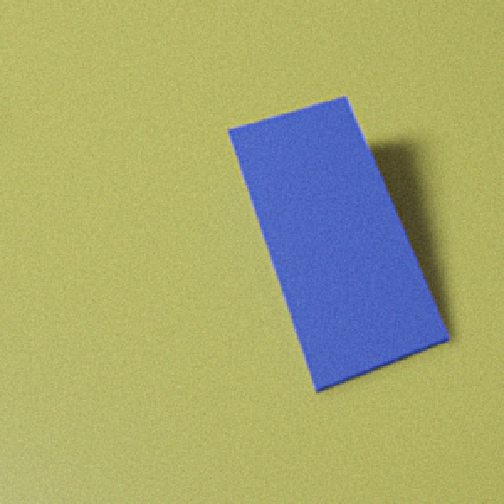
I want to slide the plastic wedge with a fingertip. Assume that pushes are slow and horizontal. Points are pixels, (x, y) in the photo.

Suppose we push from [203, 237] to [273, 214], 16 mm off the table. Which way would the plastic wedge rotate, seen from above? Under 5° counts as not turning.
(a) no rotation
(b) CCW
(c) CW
a
